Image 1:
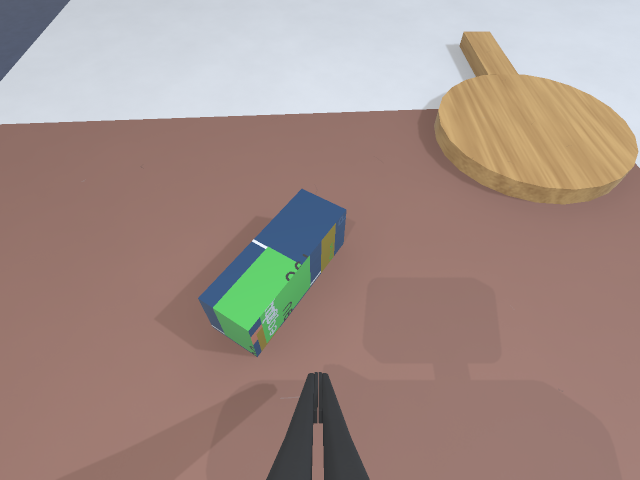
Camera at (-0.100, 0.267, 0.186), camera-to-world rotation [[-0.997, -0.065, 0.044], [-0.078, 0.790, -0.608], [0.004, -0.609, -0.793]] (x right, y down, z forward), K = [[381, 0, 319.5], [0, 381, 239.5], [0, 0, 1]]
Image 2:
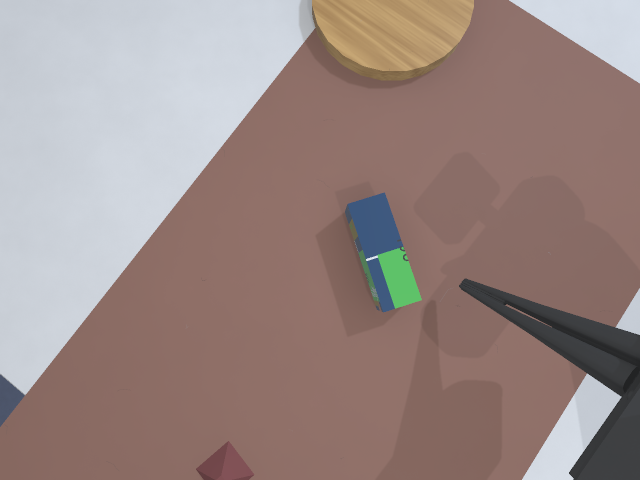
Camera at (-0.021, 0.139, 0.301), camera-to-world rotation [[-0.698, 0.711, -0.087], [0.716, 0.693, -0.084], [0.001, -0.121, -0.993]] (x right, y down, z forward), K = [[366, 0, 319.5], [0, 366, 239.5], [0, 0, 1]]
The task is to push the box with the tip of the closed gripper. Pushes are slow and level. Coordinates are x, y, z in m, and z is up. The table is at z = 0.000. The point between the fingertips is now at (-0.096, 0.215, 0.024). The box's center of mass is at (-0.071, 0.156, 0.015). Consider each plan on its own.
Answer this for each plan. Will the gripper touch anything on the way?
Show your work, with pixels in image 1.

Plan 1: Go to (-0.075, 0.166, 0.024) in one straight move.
Path of the gripper's tip: (318, 377) to (285, 273)
Height above the table: 0.024 m to 0.024 m
After 0.042 m, a finger hits the box at (283, 290).
Answer: Yes

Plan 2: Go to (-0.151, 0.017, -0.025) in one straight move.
Path of the gripper's tip: (318, 377) to (403, 160)
Height above the table: 0.024 m to -0.025 m
After 0.100 m, a finger hits the table at (374, 241).
Answer: Yes

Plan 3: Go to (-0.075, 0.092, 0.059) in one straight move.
Path of the gripper's tip: (318, 377) to (298, 124)
Height above the table: 0.024 m to 0.059 m
Nothing is in the way.
Answer: No

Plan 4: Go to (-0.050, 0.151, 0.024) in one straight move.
Path of the gripper's tip: (318, 377) to (240, 247)
Height above the table: 0.024 m to 0.024 m
After 0.036 m, a finger hits the box at (270, 308).
Answer: Yes
